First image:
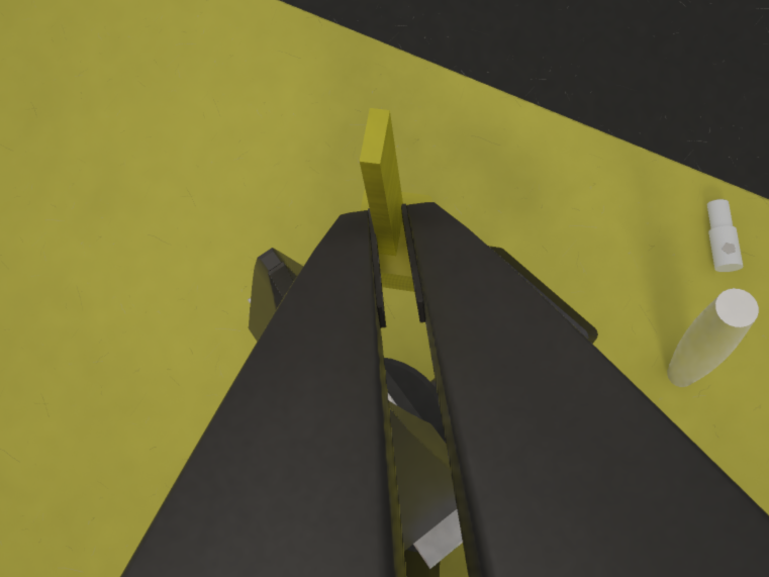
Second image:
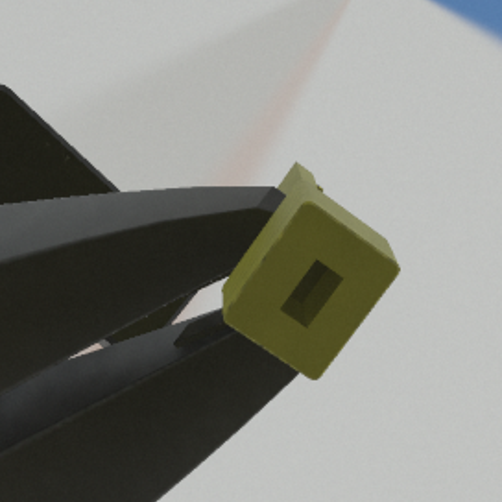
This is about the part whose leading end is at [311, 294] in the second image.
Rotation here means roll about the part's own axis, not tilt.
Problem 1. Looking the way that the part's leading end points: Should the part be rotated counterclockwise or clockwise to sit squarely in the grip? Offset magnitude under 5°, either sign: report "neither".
Counterclockwise
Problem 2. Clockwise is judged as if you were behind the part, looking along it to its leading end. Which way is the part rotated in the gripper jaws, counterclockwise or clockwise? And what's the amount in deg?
Clockwise, 16.6°
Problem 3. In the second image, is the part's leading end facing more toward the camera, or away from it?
Toward
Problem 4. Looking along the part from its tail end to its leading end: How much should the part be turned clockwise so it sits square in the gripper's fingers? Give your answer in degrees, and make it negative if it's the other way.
-16.6
